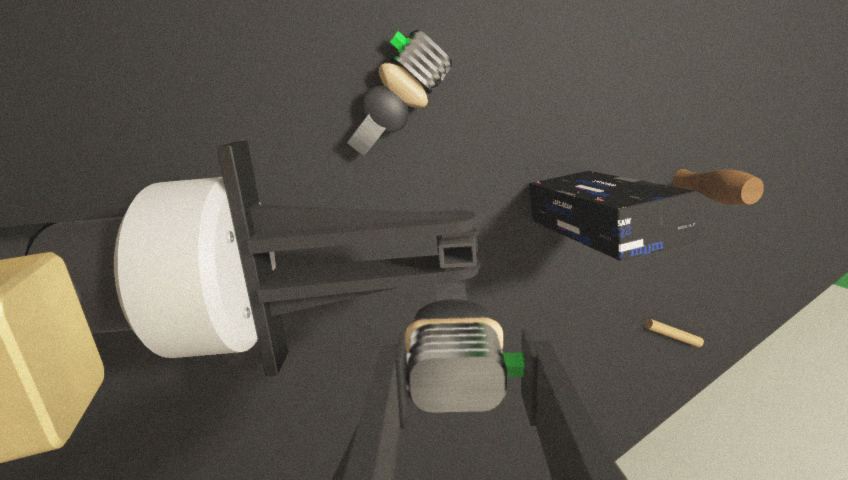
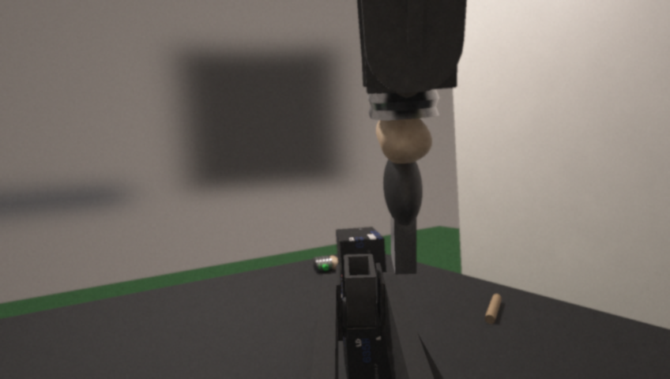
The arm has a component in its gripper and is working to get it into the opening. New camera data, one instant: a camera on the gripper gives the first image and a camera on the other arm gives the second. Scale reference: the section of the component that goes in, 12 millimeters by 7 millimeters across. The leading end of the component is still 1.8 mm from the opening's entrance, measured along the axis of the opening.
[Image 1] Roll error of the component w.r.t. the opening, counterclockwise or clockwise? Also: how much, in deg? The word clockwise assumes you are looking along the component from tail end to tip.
Clockwise, 2.2°

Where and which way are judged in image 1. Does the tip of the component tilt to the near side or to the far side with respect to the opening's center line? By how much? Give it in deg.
Far side, 1.9°

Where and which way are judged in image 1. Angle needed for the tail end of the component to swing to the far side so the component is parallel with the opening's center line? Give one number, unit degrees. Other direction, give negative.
1.9

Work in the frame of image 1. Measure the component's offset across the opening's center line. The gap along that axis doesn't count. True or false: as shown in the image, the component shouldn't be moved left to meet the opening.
True

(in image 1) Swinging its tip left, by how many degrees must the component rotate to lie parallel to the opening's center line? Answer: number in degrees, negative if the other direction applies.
-1.4

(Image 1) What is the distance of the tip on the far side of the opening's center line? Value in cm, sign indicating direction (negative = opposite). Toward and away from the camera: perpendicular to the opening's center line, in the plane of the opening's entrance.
1.49

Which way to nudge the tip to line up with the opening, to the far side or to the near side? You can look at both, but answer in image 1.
Near side

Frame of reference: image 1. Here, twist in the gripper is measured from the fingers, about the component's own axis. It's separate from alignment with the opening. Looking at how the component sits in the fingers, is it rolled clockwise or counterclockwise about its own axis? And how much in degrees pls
0.0°

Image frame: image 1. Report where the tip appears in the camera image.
(450, 290)

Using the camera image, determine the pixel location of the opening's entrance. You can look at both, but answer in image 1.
(457, 255)

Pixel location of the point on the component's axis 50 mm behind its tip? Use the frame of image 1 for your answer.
(454, 348)

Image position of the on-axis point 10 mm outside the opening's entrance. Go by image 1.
(458, 263)

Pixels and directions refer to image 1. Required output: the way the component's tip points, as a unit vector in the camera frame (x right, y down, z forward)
[0.03, -0.27, 0.96]

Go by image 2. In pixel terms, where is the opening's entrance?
(359, 265)

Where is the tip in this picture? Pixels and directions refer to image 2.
(403, 265)

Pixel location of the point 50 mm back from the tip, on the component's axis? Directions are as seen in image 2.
(401, 116)

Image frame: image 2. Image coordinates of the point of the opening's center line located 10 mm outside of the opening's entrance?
(358, 239)

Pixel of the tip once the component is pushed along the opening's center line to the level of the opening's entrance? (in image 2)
(403, 270)

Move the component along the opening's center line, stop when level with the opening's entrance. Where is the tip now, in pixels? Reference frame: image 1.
(450, 288)

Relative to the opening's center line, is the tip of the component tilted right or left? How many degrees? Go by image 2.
Right, 1.9°

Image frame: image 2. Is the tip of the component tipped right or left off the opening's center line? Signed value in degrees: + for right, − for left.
1.9
